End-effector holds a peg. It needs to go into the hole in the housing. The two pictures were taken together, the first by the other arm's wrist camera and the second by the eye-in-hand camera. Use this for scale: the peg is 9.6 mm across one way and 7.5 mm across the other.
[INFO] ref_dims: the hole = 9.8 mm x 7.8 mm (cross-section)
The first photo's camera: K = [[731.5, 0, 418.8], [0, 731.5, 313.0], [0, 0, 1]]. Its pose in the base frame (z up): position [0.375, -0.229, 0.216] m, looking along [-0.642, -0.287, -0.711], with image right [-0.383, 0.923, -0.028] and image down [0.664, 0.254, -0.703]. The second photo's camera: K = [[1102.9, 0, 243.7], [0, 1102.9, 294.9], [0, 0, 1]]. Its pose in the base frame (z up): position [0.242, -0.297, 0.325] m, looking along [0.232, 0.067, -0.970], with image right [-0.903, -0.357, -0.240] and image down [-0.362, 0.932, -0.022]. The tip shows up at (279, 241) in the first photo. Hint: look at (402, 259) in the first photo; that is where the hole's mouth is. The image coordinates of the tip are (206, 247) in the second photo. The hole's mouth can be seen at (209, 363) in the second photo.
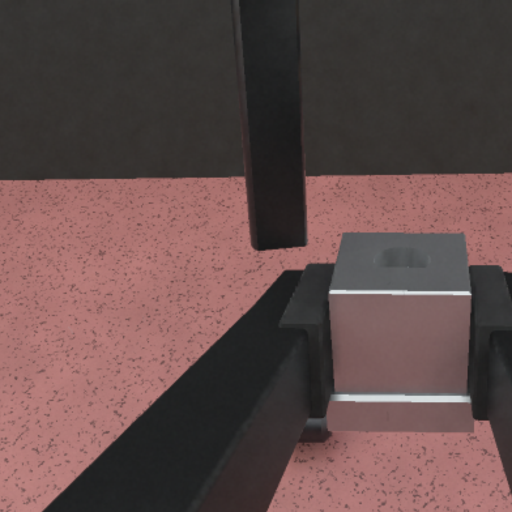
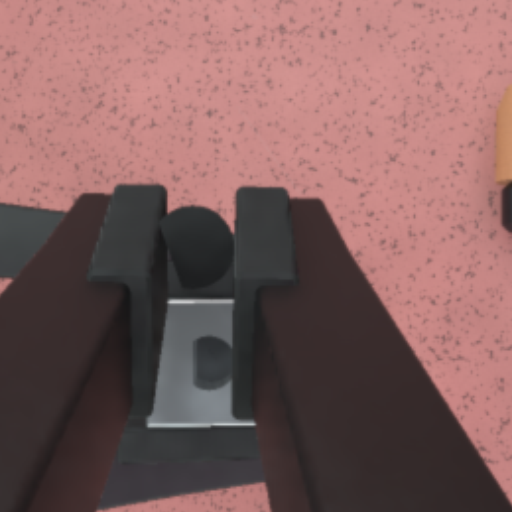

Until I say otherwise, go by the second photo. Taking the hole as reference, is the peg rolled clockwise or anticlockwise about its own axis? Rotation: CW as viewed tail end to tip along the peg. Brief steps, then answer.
Across its tip, its midline runs from (197, 222) to (215, 272)
Matched to the hole, that would run from (206, 220) to (207, 274)
So it's rolled about 19° anticlockwise
Answer: Anticlockwise

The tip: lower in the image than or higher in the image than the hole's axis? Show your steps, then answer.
Tip at (206, 247), hole at (209, 363)
Gap along the axis ≈ 3.2 mm
Pushed straight in, it lands at (207, 248)
Its miss has a component of 115.1 px toward the top of the picture
Scale that way ≈ 5.55 px/mm
Offset = 115.1 / 5.55 = 20.7 mm
Answer: Higher

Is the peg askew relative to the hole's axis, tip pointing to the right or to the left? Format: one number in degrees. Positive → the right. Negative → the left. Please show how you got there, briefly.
Tip at (206, 247)
50 mm back along its center line: (198, 247)
If it were straight, that would be at (196, 233)
The difference has a component of 1.5 px to the right
At about 7.58 px/mm, that's 1.5 / 7.58 = 0.2 mm
Its tail end leans asin(0.2 / 50) = 0° that way
Answer: 0

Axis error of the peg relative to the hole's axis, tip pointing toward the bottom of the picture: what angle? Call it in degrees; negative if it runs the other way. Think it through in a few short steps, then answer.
Tip at (206, 247)
50 mm back along its center line: (198, 247)
If it were straight, that would be at (196, 233)
The difference has a component of 14.1 px toward the bottom of the picture
At about 7.58 px/mm, that's 14.1 / 7.58 = 1.9 mm
Its tail end leans asin(1.9 / 50) = 2° that way, so its tip points toward the top of the picture
Answer: -2
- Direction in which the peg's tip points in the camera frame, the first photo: [-0.04, 0.86, 0.51]
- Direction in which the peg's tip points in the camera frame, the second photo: [-0.01, -0.04, 1.00]
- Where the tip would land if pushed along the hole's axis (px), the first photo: (281, 258)
